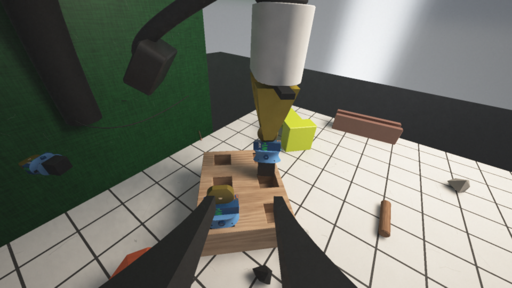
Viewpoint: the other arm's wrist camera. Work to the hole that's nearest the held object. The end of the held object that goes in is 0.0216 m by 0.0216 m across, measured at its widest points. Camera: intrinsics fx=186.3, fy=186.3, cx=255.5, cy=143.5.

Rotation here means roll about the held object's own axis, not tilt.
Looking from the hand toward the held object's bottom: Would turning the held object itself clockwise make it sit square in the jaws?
No

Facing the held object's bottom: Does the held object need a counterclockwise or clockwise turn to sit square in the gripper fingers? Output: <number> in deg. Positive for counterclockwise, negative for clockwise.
-17.7
